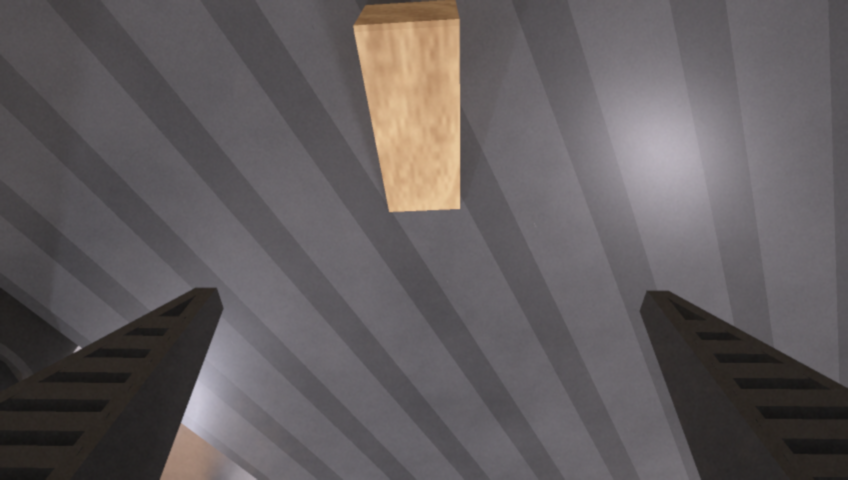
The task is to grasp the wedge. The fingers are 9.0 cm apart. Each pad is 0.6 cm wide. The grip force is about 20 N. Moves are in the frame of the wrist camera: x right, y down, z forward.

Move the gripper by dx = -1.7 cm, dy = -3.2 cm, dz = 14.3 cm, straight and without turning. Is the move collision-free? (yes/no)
no

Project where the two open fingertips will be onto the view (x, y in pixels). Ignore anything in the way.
(304, 201) and (482, 201)

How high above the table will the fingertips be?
-1.1 cm

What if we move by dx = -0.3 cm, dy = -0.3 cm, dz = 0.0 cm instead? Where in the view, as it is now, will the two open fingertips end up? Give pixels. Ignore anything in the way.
(208, 284) and (631, 287)

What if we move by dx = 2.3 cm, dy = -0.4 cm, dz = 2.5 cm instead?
(347, 271) and (688, 273)
